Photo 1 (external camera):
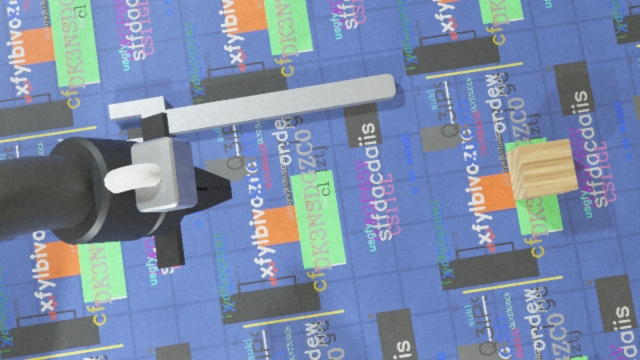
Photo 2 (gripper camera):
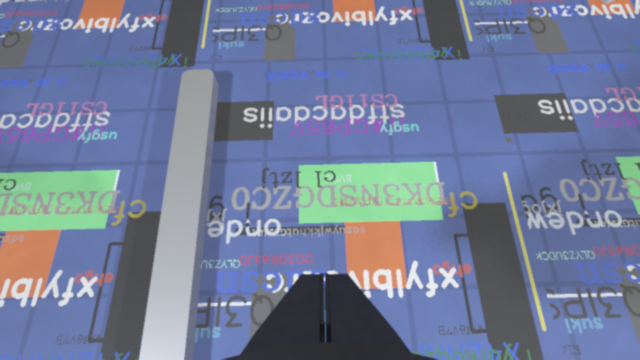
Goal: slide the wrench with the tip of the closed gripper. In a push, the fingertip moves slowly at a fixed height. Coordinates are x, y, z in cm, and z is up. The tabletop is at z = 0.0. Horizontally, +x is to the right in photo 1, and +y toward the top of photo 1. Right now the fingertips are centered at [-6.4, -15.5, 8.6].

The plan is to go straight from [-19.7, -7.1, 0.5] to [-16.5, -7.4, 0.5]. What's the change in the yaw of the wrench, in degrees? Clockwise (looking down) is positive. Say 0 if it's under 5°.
0
